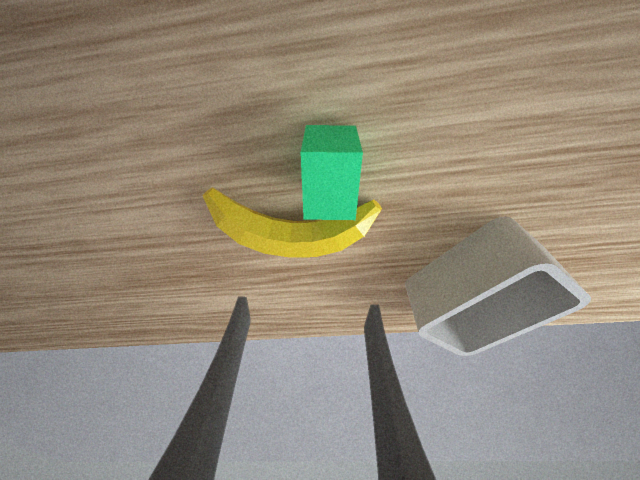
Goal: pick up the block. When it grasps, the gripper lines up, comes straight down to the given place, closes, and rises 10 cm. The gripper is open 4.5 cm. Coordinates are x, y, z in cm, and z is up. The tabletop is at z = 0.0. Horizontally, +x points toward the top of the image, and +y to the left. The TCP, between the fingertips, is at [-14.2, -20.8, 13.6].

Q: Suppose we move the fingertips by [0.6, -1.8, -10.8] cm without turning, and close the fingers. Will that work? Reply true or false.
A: false

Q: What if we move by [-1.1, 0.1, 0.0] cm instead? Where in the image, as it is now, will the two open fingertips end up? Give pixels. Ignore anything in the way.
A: [251, 324] and [362, 330]
